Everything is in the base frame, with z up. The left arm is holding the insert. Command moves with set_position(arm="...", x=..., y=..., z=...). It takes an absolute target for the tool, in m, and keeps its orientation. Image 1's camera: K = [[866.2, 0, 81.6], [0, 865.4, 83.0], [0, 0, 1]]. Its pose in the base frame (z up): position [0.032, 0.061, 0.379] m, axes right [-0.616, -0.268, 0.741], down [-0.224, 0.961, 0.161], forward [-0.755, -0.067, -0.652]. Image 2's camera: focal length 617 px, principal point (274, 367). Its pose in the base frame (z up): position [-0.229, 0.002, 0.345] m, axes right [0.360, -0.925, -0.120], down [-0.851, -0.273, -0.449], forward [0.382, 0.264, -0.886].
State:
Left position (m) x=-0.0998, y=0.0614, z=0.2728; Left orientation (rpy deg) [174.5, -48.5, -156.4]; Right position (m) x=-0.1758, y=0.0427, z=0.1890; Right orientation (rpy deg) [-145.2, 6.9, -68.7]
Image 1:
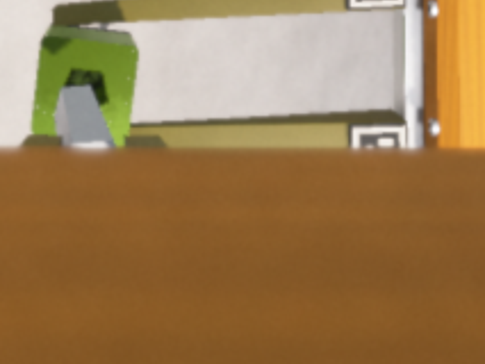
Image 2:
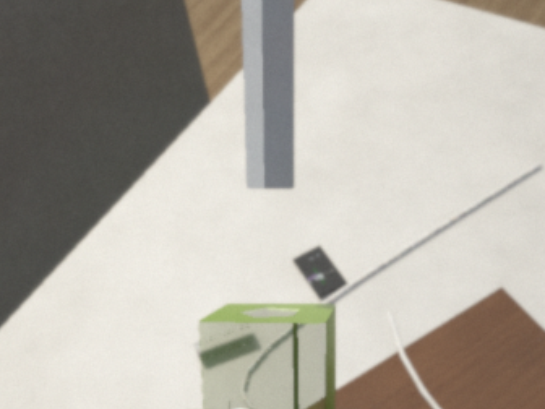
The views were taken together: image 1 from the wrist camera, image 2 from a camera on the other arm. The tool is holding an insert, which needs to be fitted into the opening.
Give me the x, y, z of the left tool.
x=-0.0998, y=0.0614, z=0.2728

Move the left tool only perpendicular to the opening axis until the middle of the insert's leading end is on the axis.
set_position(arm="left", x=-0.1011, y=0.0618, z=0.2740)
